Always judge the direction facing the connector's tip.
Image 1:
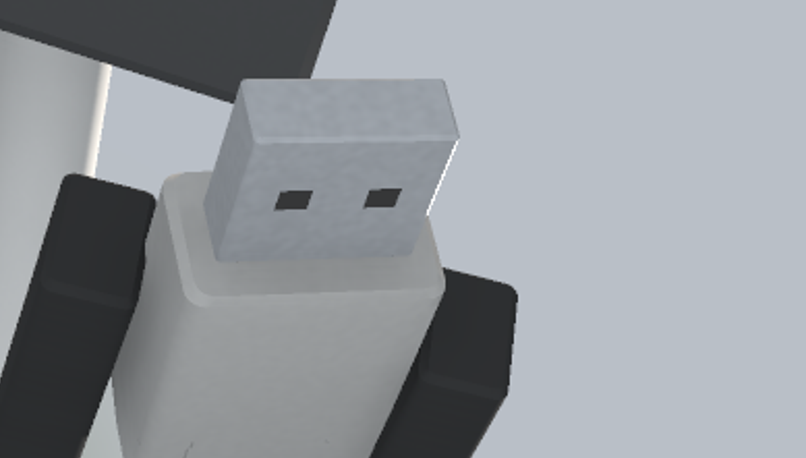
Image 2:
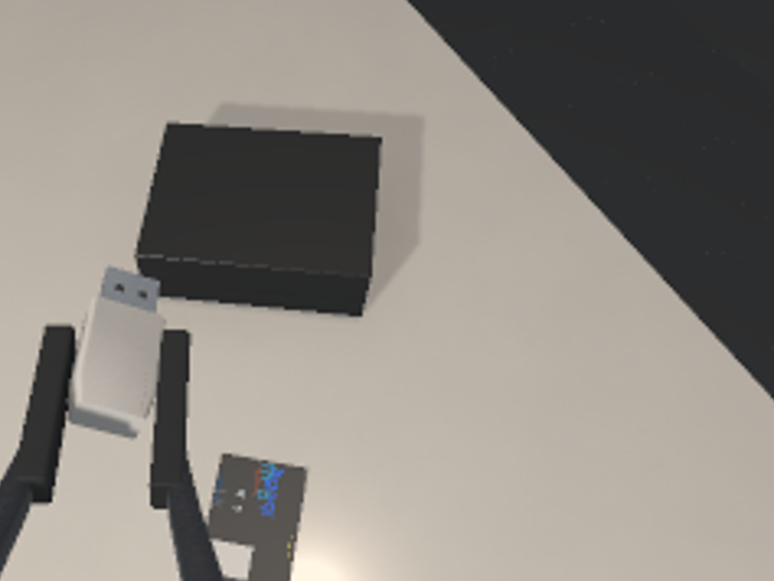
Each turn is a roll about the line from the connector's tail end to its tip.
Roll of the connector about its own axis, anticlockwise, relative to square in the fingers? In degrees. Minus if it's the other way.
18
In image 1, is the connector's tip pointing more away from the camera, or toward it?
toward
